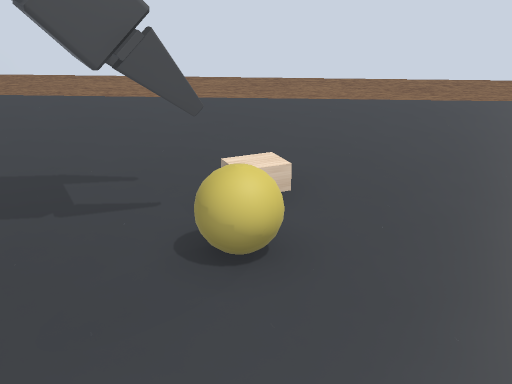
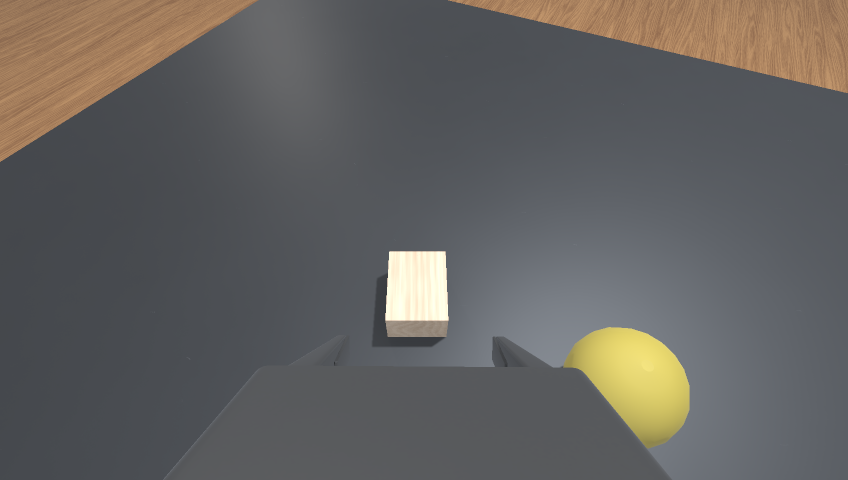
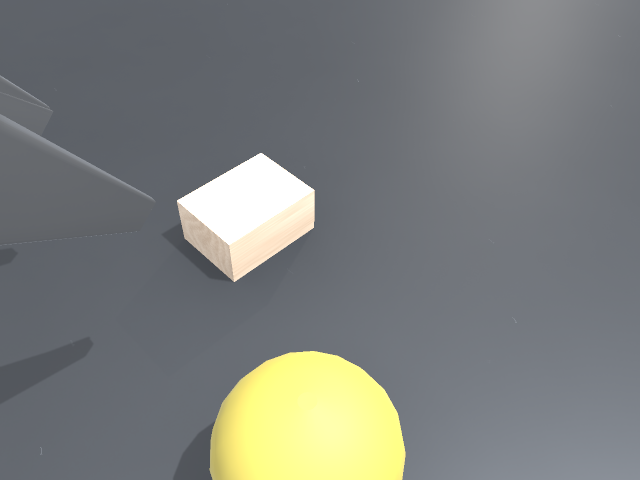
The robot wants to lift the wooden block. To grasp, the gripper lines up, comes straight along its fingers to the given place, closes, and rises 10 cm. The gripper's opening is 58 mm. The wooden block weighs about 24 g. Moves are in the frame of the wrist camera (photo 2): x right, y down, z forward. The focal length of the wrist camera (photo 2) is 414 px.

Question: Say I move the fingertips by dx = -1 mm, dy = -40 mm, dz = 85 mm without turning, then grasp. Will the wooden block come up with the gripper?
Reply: No.
